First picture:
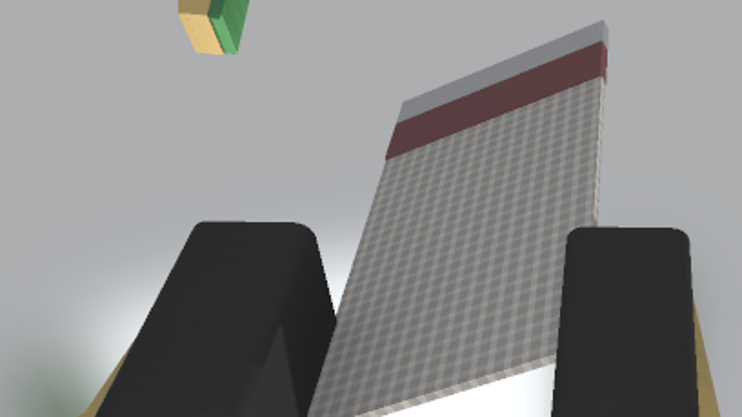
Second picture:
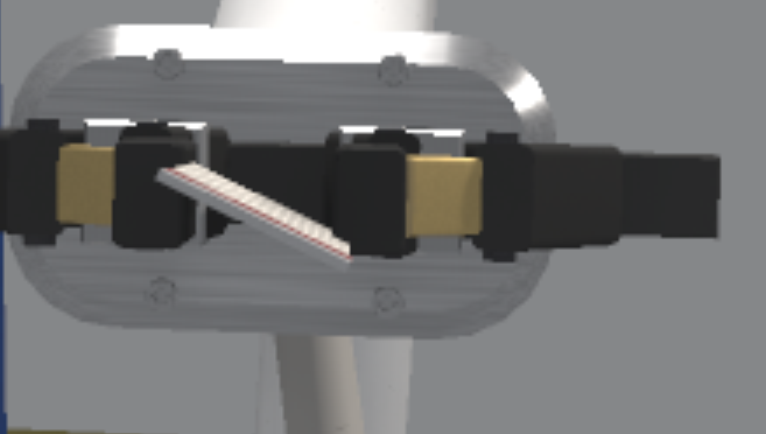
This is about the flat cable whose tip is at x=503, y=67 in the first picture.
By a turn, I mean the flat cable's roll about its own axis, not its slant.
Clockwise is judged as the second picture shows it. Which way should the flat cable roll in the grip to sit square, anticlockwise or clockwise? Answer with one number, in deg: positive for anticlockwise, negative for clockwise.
24.3

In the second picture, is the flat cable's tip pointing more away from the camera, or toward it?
Toward

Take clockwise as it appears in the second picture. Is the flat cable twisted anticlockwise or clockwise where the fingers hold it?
Clockwise
